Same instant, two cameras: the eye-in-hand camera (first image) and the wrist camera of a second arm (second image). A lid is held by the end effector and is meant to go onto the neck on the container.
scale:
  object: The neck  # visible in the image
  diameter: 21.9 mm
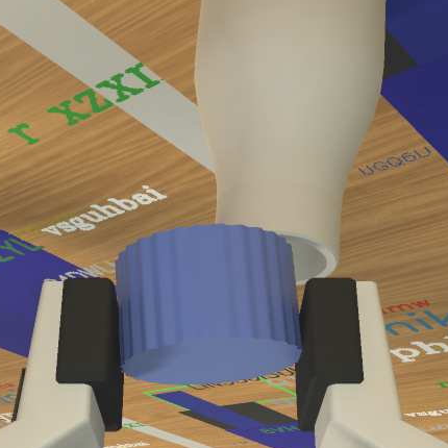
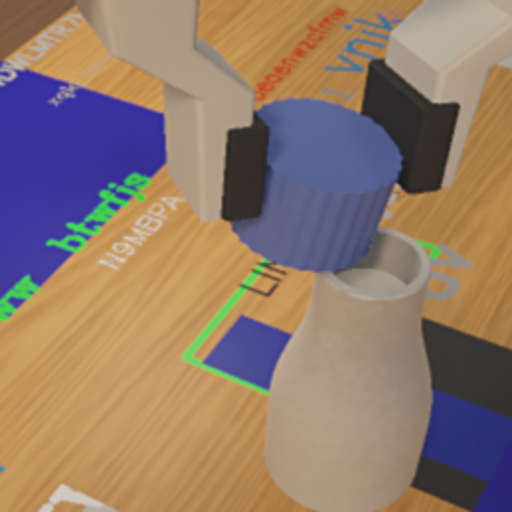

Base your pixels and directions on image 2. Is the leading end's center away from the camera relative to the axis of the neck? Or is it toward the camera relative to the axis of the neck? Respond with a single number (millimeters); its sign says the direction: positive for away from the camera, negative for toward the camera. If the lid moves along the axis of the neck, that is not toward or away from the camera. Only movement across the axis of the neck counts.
2.4
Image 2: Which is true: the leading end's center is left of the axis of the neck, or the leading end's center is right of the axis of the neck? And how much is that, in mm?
left, 14.9 mm
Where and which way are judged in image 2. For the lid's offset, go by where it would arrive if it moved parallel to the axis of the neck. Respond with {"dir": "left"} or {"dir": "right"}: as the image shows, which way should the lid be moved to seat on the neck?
{"dir": "right"}
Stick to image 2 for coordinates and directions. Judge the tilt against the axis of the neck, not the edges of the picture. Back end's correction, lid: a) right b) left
b
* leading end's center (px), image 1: (203, 260)
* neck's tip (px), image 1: (274, 261)
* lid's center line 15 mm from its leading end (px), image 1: (211, 349)
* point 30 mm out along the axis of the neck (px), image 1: (263, 430)
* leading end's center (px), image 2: (299, 222)
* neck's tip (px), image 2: (373, 260)
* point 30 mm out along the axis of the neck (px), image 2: (398, 118)
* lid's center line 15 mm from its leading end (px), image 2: (320, 154)
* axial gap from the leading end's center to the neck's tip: 5.1 mm
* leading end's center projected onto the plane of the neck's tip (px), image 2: (297, 244)
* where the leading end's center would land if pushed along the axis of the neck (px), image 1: (206, 231)
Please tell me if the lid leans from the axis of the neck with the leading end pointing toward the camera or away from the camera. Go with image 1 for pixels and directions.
toward
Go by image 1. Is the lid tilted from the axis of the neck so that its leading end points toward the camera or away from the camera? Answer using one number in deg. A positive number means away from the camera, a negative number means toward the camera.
-4
